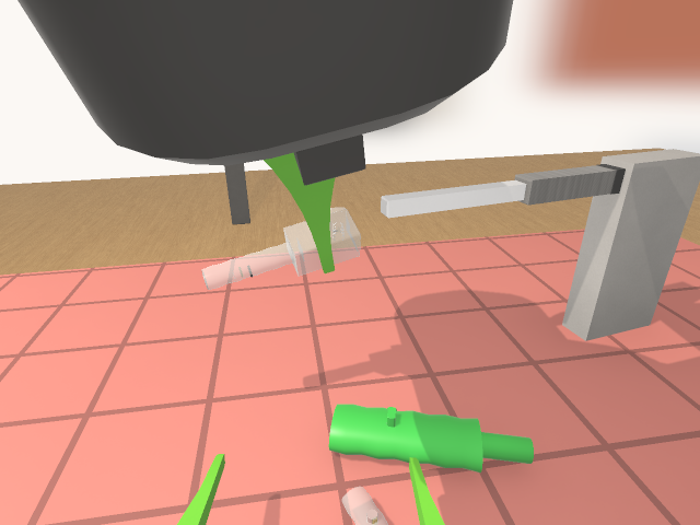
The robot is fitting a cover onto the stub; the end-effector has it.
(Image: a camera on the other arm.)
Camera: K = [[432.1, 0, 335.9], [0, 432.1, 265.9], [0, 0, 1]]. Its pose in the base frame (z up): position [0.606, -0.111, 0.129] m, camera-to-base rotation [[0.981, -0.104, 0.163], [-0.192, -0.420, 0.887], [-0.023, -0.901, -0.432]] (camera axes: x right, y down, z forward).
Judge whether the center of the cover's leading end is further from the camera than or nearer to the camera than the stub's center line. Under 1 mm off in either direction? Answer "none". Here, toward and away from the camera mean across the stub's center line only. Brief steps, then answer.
Leading end at (353,232), stub at (383,207)
Gap along the axis ≈ 11.8 mm
Pushed straight on, it lands at (383,228)
Its miss has a component of 3.1 px further from the camera
Scale that way ≈ 1.04 px/mm
Offset = 3.1 / 1.04 = 3.0 mm
Answer: Further

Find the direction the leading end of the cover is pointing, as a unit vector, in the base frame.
[0.98, 0.12, 0.17]

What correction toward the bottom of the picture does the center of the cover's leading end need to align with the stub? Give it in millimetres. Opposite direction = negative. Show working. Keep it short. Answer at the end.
Leading end at (353,232), stub at (383,207)
Gap along the axis ≈ 11.8 mm
Pushed straight on, it lands at (383,228)
Its miss has a component of 21.0 px toward the bottom of the picture
Scale that way ≈ 2.71 px/mm
Offset = 21.0 / 2.71 = 7.7 mm
Answer: -7.7

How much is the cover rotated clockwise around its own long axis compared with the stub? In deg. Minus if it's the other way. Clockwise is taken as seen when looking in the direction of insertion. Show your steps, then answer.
Across its leading end, its midline runs from (346,219) to (360,246)
Matched to the stub, that would run from (347,226) to (360,238)
So it's rolled about 29° clockwise
Answer: 29

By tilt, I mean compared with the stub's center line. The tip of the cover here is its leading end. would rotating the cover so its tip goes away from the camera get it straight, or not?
yes

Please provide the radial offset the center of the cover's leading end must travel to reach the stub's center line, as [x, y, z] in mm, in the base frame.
[0.0, 0.0, 8.3]

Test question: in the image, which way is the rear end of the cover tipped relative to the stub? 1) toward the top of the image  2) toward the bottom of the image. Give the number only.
2

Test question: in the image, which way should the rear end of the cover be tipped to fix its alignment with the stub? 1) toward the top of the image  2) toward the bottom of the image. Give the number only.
1

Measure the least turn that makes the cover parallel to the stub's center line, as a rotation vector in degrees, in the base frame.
[-1, 10, 0]

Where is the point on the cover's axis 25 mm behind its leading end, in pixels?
(288,253)

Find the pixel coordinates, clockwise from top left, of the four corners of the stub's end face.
(380,197), (387,201), (386,216), (380,212)

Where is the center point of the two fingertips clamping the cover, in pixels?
(323,254)

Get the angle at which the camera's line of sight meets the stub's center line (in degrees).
67

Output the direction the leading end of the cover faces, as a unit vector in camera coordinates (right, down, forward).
[0.93, -0.31, 0.19]

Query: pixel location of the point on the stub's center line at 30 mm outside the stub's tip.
(304,217)
